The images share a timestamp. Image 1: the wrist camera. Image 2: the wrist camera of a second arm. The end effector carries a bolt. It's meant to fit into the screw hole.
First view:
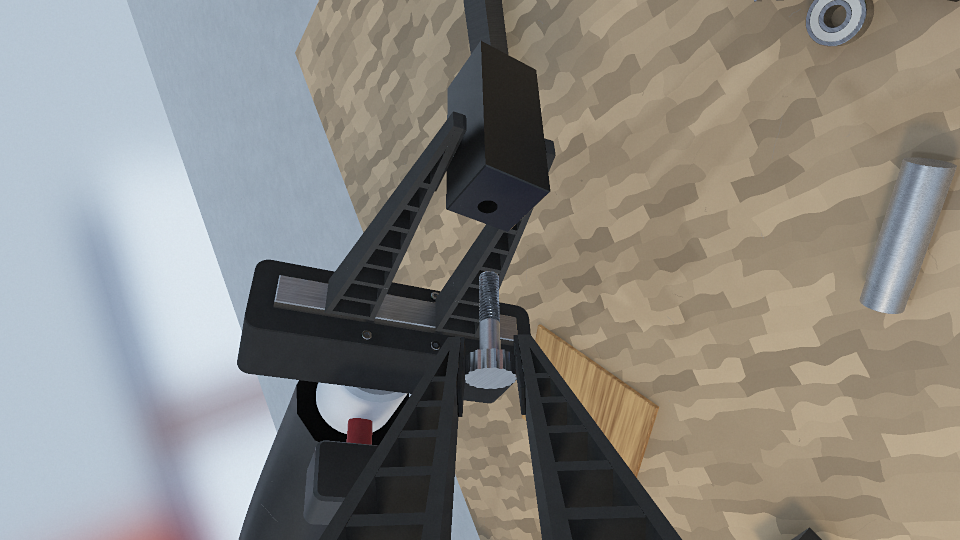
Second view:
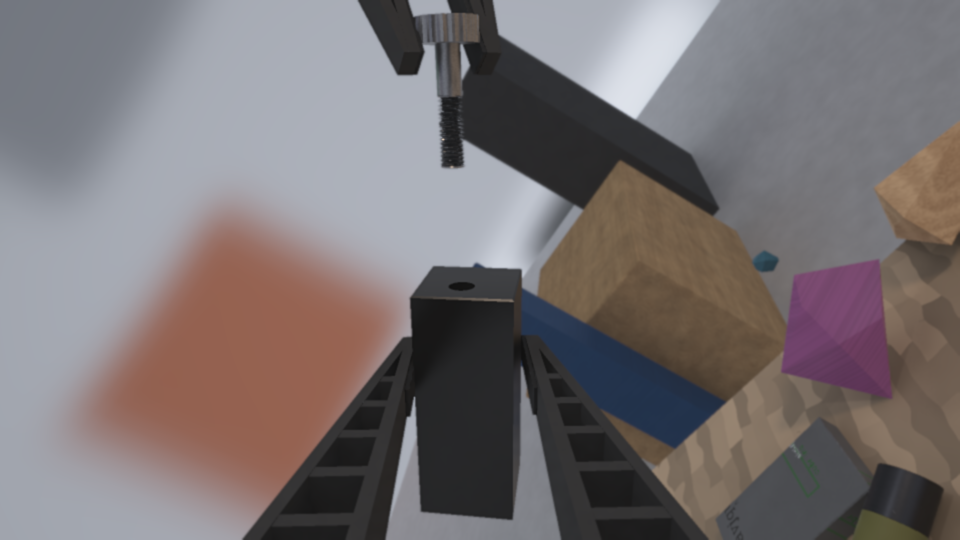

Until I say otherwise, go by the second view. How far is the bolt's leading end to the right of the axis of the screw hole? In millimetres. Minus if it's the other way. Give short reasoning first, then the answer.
Tip at x=452, y=166, screw hole at x=461, y=286
Gap along the axis ≈ 29.3 mm
Pushed straight in, it lands at x=455, y=283
Its miss has a component of 5.7 px to the left
Scale that way ≈ 3.99 px/mm
Offset = 5.7 / 3.99 = 1.4 mm
=> -1.4
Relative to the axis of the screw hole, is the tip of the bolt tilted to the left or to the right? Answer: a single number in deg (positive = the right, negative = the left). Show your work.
Tip at x=452, y=166
30 mm back along its center line: x=446, y=31
If it were straight, that would be at x=449, y=31
The difference has a component of 2.5 px to the left
At about 4.5 px/mm, that's 2.5 / 4.5 = 0.6 mm
Its back end leans asin(0.6 / 30) = 1° that way, so its tip points to the right
=> 1
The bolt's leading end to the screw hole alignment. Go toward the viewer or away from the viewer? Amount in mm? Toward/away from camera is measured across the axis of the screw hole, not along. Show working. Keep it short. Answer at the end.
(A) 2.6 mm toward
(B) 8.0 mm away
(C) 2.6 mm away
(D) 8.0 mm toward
The second view: tip at x=452, y=166, screw hole at x=461, y=286
The first view: tip at x=489, y=276, screw hole at x=487, y=206
Let g be the gap along the axis, d the offset away from the second view's camera, and s the offset to the right in the second view
s ≈ -1.4 mm
In the second view it looks 28.4 mm out along the axis: 0.94 g + 0.33 d = 28.4
In the first view it looks 20.7 mm out along the axis: 0.77 g - 0.59 d + 0.25 s = 20.7
Solving: g = 29.3 mm, d = 2.6 mm
=> A
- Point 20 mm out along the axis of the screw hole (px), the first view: x=489, y=256
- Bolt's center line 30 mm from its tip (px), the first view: x=490, y=368
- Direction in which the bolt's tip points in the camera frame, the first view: [-0.01, -0.83, 0.56]
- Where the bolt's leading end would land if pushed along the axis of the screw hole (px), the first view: x=486, y=201
